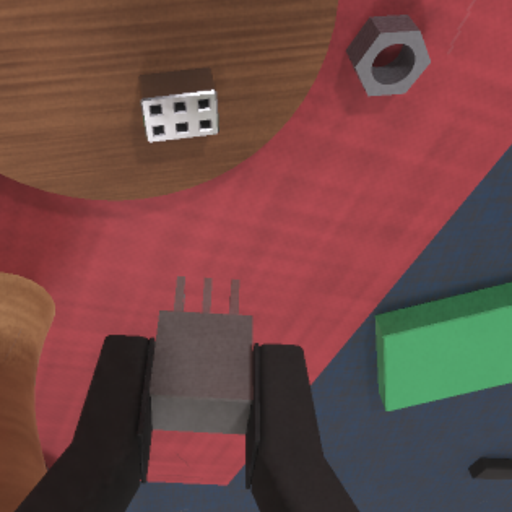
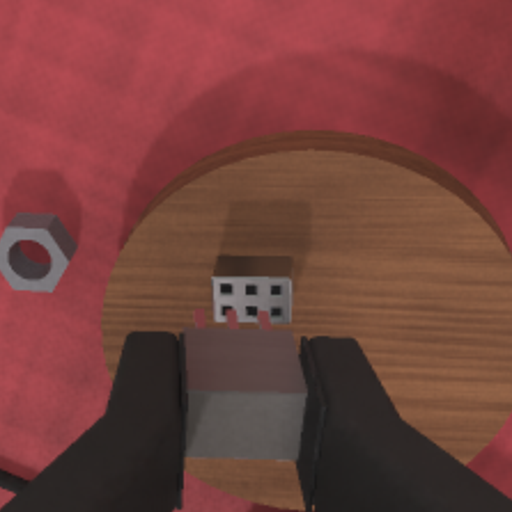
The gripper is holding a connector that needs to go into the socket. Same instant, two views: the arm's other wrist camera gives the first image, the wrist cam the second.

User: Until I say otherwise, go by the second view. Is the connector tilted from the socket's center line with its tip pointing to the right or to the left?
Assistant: left
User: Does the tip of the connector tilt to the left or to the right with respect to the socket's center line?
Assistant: left
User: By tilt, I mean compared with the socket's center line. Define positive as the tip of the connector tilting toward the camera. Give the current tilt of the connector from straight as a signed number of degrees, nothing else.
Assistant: -3
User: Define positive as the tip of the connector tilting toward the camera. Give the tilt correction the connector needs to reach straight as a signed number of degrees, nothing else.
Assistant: 3
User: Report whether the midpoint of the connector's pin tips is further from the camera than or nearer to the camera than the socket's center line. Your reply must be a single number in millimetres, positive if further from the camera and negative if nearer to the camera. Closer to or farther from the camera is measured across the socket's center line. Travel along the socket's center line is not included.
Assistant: -14.8
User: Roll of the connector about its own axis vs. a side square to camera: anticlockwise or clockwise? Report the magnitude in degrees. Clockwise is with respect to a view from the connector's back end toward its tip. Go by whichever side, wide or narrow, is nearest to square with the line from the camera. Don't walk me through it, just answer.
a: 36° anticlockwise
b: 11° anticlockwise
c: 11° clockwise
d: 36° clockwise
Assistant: c
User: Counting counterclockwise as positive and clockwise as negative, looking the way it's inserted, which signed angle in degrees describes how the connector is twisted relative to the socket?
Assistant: -6°
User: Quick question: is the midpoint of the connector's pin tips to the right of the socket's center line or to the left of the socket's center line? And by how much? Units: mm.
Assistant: left, 2.9 mm
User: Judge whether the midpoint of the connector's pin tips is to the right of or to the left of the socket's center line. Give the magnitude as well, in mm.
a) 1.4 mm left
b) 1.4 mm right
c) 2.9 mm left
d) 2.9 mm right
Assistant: c
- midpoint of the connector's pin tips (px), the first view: (207, 289)
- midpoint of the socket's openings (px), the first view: (181, 118)
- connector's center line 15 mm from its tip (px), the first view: (203, 354)
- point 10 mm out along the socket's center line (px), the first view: (185, 145)
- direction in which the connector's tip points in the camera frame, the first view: [0.03, -0.74, 0.67]
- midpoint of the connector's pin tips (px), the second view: (229, 327)
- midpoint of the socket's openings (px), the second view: (251, 301)
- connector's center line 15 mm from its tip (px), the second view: (236, 378)
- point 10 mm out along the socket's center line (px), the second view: (247, 326)
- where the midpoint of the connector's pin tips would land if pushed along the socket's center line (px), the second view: (248, 234)
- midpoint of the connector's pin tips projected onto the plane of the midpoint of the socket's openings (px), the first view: (188, 174)
